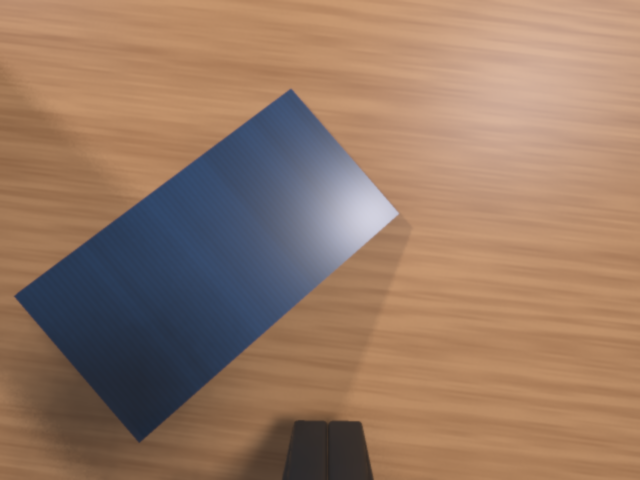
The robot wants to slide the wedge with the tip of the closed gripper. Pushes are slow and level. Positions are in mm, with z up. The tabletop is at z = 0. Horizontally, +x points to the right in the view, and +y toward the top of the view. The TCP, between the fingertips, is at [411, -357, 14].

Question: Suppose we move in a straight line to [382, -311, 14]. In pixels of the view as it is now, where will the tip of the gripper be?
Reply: [237, 296]

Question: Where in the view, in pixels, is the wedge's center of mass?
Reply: [194, 278]

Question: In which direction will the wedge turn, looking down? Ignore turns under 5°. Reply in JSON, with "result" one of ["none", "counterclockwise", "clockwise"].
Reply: {"result": "counterclockwise"}

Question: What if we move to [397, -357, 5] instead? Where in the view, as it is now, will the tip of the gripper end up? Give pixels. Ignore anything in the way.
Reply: [287, 430]

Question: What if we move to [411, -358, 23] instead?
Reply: [327, 463]

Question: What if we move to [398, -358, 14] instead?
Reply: [288, 445]

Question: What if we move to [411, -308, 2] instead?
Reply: [327, 285]
